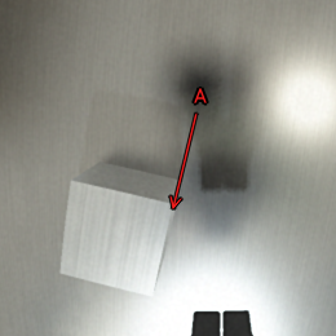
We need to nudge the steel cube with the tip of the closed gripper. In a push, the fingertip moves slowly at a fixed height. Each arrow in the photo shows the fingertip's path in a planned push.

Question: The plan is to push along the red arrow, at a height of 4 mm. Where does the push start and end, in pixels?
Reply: From (196, 113) to (173, 207)

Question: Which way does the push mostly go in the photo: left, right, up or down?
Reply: down

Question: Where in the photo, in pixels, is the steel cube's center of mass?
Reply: (123, 224)

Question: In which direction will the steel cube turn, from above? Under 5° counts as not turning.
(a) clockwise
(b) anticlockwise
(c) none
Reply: a
